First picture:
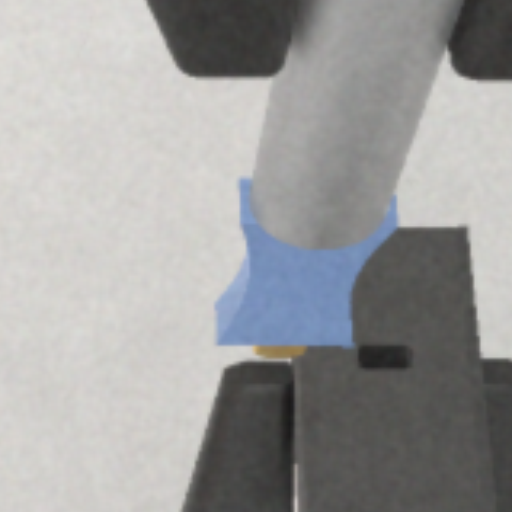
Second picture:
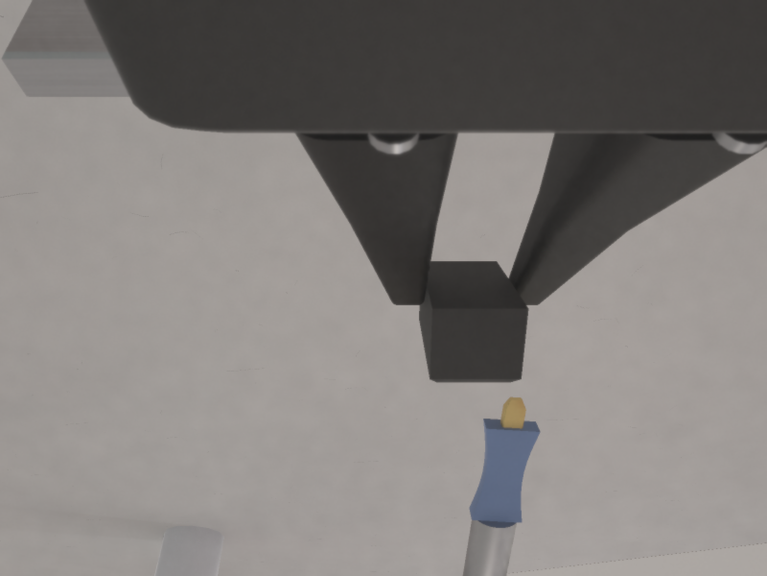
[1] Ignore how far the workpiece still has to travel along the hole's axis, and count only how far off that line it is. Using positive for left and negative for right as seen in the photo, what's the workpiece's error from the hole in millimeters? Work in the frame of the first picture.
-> +9.9 mm
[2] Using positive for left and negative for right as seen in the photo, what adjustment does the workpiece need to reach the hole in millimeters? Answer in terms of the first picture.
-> -9.9 mm
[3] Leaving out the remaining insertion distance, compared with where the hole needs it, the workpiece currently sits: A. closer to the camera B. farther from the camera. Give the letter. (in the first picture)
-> A
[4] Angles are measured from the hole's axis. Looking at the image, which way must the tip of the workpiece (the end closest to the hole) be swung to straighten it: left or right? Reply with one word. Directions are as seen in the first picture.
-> right
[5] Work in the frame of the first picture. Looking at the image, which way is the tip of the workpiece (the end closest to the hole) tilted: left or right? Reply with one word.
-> left
